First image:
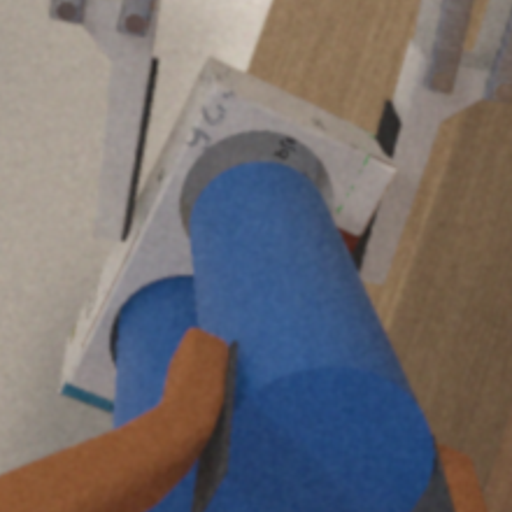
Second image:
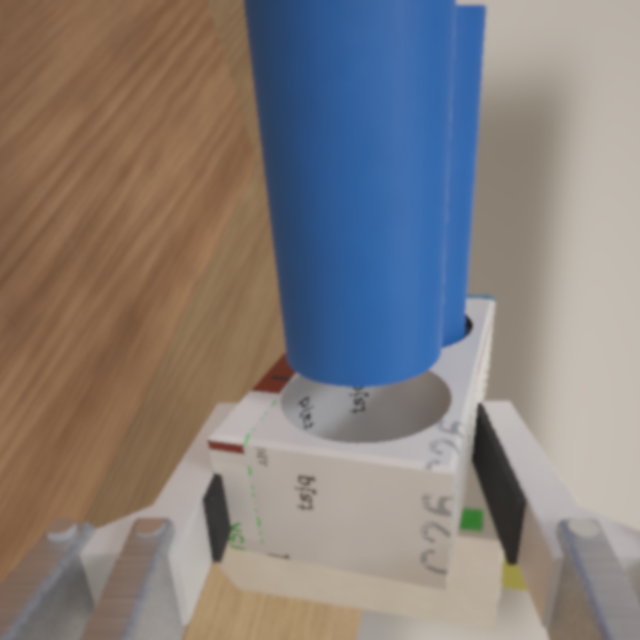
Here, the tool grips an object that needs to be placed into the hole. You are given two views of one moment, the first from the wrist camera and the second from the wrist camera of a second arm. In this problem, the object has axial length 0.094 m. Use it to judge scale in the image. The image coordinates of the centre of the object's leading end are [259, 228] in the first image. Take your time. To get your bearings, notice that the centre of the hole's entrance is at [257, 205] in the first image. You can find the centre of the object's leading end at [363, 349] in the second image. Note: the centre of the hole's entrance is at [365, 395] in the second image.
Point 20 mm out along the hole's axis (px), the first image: [265, 237]
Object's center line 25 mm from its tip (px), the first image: [271, 272]
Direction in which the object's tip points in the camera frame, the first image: [-0.07, -0.36, 0.93]
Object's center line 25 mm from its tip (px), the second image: [358, 223]
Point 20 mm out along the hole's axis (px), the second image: [362, 304]
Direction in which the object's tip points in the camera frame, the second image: [0.06, 0.84, 0.54]
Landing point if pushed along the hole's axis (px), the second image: [364, 390]
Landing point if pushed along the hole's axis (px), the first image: [255, 213]
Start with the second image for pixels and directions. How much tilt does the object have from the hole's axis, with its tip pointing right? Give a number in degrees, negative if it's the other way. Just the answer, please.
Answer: 0
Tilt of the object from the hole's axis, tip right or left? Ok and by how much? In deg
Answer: 0°
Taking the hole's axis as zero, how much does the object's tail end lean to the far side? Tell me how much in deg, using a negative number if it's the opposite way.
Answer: 0
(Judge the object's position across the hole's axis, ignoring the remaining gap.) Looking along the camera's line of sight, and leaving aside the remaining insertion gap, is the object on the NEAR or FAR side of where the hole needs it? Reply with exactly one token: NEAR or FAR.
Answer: FAR
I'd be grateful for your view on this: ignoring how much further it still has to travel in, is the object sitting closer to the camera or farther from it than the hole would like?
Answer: farther
